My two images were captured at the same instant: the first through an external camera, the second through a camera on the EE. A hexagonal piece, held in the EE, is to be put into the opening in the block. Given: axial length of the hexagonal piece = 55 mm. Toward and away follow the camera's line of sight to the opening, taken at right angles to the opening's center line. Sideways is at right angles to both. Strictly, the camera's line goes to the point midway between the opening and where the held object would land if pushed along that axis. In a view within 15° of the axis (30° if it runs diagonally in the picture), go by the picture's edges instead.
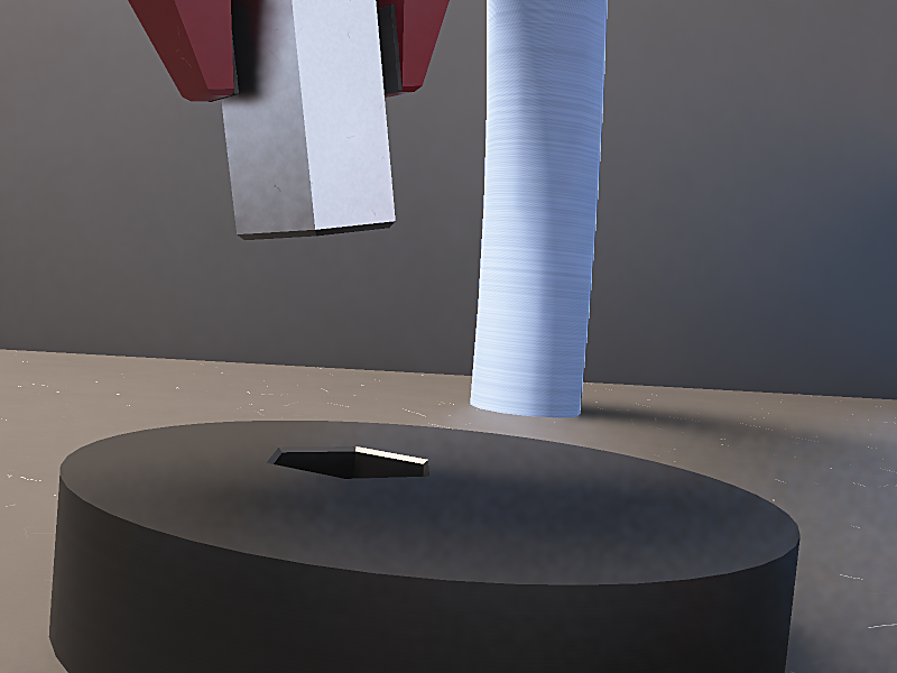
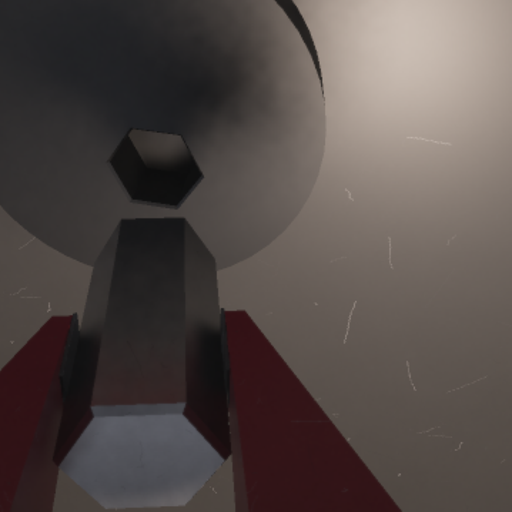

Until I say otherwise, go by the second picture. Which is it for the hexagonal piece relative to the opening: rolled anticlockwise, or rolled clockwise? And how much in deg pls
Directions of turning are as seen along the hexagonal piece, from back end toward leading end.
4° anticlockwise
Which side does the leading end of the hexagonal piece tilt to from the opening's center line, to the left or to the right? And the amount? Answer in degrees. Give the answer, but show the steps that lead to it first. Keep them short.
Leading end at [155, 257]
50 mm back along its center line: [143, 435]
If it were straight, that would be at [93, 429]
The difference has a component of 48.7 px to the right
At about 5.09 px/mm, that's 48.7 / 5.09 = 9.6 mm
Its back end leans asin(9.6 / 50) = 11° that way, so its leading end points to the left
So: 11° left
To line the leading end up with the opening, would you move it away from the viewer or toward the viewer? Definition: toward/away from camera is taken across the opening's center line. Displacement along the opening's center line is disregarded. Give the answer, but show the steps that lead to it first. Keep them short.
The second picture: leading end at [155, 257], opening at [154, 169]
The first picture: leading end at [318, 232], opening at [350, 461]
Let g be the gap along the axis, d the offset away from the second picture's camera, and s the offset to the right in the second picture
s ≈ 10.9 mm
In the second picture it looks 22.1 mm out along the axis: 0.57 g + 0.82 d - 0.04 s = 22.1
In the first picture it looks 43.5 mm out along the axis: 0.98 g + 0.18 d - 0.03 s = 43.5
Solving: g = 45.5 mm, d = -4.1 mm
So: Away
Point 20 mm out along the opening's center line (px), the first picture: [359, 363]
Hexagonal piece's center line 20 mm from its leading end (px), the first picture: [307, 127]
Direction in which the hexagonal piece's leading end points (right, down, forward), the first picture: [0.08, 0.98, 0.16]
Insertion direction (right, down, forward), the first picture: [-0.09, 0.99, 0.06]
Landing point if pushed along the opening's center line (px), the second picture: [186, 172]
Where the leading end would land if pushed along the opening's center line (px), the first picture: [299, 462]
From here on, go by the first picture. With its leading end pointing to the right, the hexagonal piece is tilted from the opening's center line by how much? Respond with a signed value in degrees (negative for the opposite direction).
+10
